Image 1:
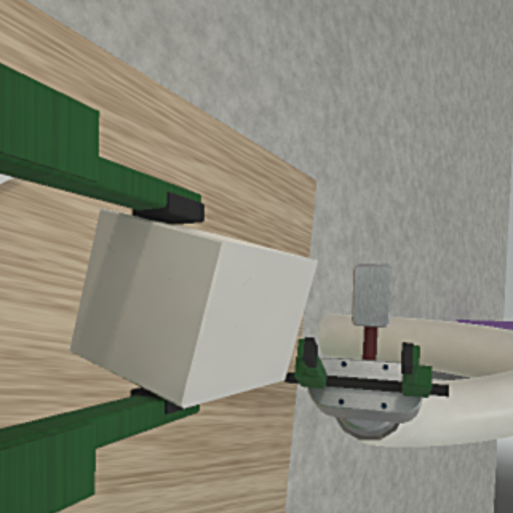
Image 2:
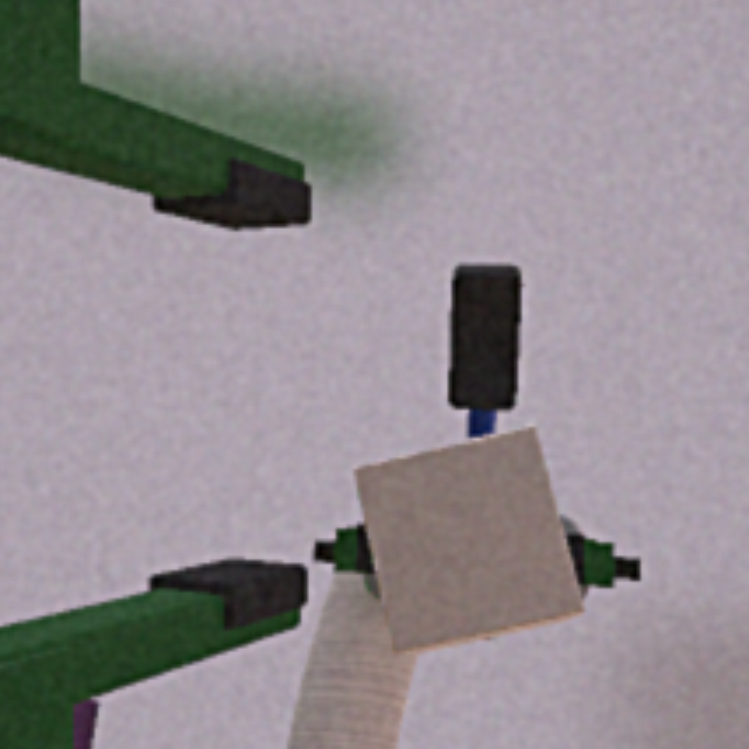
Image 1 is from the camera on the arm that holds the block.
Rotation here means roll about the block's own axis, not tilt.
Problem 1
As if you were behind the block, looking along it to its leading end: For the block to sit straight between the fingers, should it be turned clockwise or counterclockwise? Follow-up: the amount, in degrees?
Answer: 16° counterclockwise
